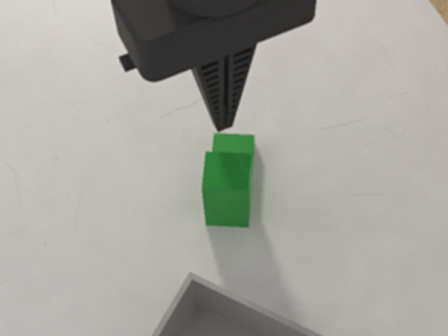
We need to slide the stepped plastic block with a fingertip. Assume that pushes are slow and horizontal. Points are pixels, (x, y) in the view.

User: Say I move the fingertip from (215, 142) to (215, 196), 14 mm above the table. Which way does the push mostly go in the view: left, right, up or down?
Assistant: down

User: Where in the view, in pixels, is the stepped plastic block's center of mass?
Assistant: (228, 183)

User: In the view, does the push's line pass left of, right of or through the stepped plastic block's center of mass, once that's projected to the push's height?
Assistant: Left of it

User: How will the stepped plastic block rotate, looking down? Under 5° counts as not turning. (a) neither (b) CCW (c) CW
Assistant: b
